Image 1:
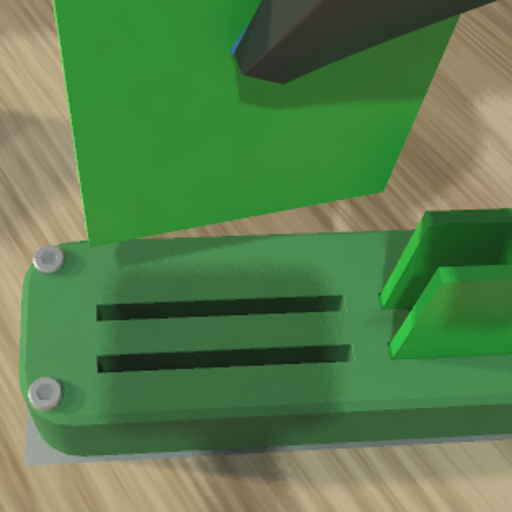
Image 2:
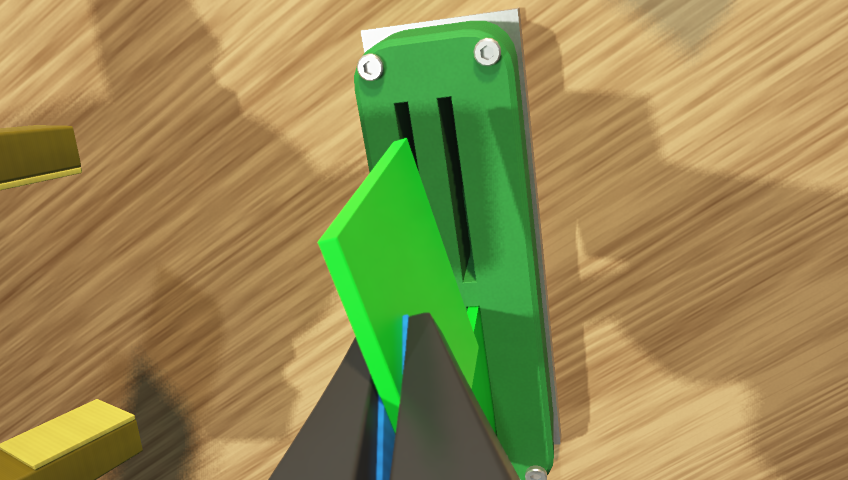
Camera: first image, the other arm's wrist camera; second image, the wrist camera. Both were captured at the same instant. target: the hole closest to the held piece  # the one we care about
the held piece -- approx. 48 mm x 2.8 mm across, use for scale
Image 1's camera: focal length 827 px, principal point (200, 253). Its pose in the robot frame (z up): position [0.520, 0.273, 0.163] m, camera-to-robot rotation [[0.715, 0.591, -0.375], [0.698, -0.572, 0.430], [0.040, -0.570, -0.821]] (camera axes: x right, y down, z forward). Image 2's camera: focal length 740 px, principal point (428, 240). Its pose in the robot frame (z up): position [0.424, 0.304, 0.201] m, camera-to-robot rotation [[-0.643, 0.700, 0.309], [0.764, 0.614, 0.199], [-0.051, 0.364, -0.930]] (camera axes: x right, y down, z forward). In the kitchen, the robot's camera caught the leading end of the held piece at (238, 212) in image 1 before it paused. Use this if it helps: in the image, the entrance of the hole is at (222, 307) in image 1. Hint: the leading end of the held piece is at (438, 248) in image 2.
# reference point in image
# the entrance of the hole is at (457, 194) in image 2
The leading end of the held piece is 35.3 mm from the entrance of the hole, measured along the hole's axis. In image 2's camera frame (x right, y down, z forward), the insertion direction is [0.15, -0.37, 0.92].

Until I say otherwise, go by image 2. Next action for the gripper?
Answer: Roll the held piece 10 deg clockwise, as seen from its tail end. Then slide it straight in.
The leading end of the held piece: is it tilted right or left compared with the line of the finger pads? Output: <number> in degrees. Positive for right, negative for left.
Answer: 0
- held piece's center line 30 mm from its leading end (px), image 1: (258, 87)
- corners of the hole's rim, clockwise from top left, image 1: (97, 304), (343, 294), (346, 310), (97, 320)
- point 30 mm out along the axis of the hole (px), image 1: (234, 229)
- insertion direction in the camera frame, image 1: [-0.05, 0.49, 0.87]
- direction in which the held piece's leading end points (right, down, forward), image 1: [-0.05, 0.49, 0.87]
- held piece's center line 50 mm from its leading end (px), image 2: (391, 381)
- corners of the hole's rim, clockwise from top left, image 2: (436, 98), (451, 96), (476, 281), (463, 282)
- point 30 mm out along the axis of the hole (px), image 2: (441, 238)
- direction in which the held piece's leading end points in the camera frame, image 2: [0.15, -0.37, 0.92]
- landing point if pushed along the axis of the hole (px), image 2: (457, 194)
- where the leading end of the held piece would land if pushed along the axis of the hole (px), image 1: (222, 307)
